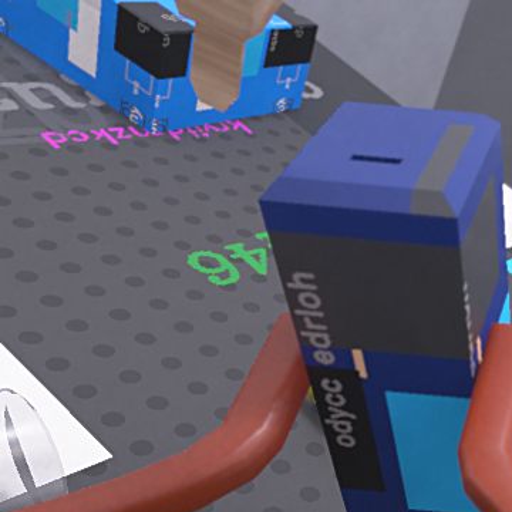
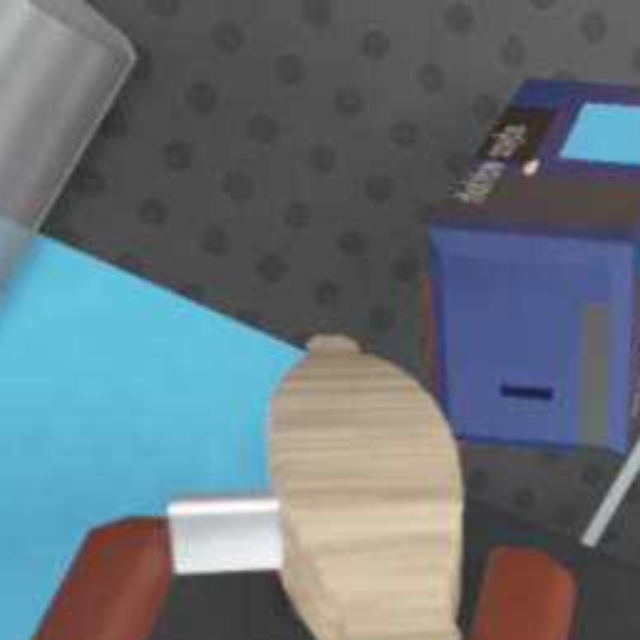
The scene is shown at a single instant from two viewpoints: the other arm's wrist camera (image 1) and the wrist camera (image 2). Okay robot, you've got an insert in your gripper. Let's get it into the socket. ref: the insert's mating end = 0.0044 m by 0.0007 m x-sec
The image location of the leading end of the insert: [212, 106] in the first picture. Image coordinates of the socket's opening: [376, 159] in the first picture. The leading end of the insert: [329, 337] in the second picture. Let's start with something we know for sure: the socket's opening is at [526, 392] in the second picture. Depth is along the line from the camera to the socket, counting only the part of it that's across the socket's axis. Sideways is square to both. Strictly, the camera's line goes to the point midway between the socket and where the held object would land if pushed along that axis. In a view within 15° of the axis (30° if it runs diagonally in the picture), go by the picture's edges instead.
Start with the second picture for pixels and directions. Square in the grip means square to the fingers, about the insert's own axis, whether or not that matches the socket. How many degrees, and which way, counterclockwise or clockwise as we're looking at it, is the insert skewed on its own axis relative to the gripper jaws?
3.5 degrees clockwise

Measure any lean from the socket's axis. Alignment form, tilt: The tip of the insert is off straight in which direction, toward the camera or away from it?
The tip is off straight by 11.2° away from the camera.

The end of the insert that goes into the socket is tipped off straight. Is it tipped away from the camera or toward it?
away

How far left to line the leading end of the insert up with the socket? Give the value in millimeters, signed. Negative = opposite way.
-17.8

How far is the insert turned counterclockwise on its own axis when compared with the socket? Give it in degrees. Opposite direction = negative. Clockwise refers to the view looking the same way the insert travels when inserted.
-3.8

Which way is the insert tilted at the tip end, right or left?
Left
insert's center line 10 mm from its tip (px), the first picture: [222, 10]
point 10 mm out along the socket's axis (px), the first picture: [358, 54]
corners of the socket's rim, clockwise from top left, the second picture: [500, 384], [553, 388], [553, 400], [500, 396]
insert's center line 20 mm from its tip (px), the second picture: [351, 436]
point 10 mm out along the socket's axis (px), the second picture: [507, 443]
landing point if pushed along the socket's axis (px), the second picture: [335, 330]
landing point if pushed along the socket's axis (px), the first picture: [217, 122]
